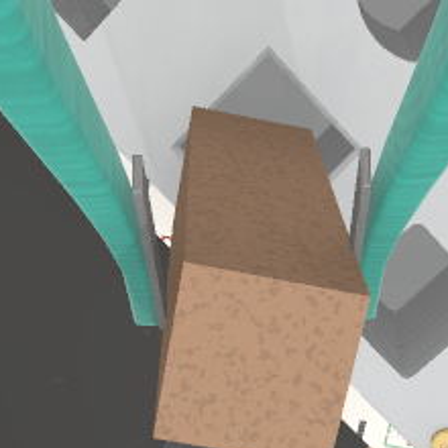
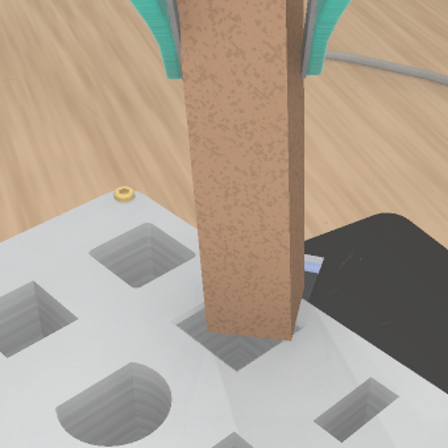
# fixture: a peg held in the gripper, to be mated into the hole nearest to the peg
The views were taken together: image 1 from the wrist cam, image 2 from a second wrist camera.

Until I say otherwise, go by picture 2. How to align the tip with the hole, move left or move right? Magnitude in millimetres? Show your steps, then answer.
Tip at (257,308), hole at (238,323)
Gap along the axis ≈ 1.0 mm
Pushed straight in, it lands at (257,310)
Its miss has a component of 18.0 px right
Scale that way ≈ 3.88 px/mm
Offset = 18.0 / 3.88 = 4.6 mm
So: Left, 4.6 mm
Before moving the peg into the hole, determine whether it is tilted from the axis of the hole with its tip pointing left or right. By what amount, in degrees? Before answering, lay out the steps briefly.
Tip at (257,308)
50 mm back along its center line: (249,141)
If it were straight, that would be at (262,140)
The difference has a component of 13.1 px left
At about 4.45 px/mm, that's 13.1 / 4.45 = 2.9 mm
Its back end leans asin(2.9 / 50) = 3° that way, so its tip points right
So: Right, 3 degrees
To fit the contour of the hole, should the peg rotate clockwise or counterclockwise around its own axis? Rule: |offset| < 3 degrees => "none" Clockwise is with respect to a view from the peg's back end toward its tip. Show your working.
Across its tip, its midline runs from (216,303) to (298,312)
Matched to the hole, that would run from (229,289) to (286,327)
So it's rolled about 34° counterclockwise
So: Clockwise
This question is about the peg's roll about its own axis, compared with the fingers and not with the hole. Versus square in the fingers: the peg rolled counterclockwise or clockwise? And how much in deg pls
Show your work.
Across its tip, its midline runs from (216,303) to (298,312)
Square in the fingers, that would run from (215,309) to (298,306)
So it's rolled about 13° clockwise
So: Clockwise, 13 degrees
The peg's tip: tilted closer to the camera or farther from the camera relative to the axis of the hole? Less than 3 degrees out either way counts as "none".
none
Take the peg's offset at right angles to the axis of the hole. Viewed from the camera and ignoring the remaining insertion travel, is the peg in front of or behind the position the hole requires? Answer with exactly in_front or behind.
behind
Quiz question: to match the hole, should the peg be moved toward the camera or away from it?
Toward it
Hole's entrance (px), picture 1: (266,149)
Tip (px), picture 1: (240,178)
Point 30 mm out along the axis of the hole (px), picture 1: (262,188)
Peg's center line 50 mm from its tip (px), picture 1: (247,251)
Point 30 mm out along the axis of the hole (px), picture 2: (240,228)
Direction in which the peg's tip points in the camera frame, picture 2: [0.05, 0.79, 0.61]
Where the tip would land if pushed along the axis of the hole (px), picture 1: (241,177)
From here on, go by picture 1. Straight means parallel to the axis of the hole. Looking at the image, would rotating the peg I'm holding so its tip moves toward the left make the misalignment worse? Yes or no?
Yes
